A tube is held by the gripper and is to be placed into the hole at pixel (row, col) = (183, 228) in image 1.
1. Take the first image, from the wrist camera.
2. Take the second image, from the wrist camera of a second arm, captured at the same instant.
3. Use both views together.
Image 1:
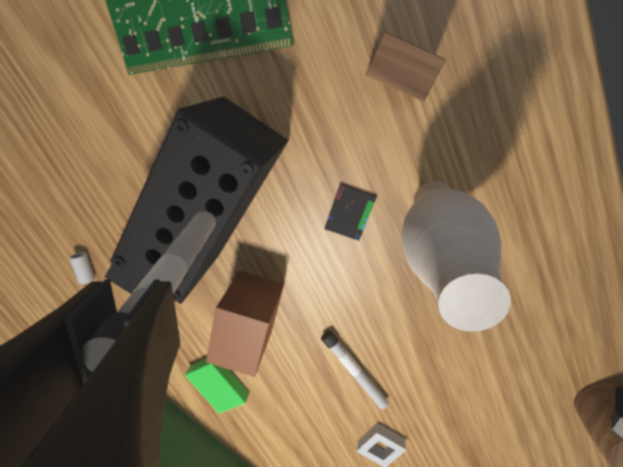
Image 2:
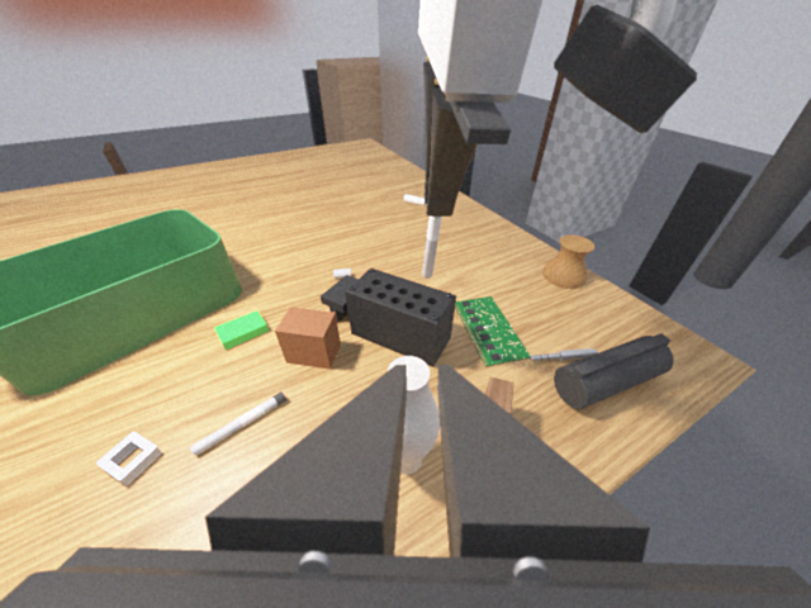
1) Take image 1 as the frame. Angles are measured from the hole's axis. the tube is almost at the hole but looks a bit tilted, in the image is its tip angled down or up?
its tip is angled down.

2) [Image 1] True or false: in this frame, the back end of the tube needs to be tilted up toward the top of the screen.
False

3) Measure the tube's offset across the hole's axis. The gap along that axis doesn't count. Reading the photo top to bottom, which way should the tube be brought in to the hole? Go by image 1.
Toward the top

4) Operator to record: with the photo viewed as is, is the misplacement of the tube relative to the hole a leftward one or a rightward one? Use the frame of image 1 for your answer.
Rightward

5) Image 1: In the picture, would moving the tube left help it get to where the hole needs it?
Yes

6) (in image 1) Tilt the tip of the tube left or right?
Right
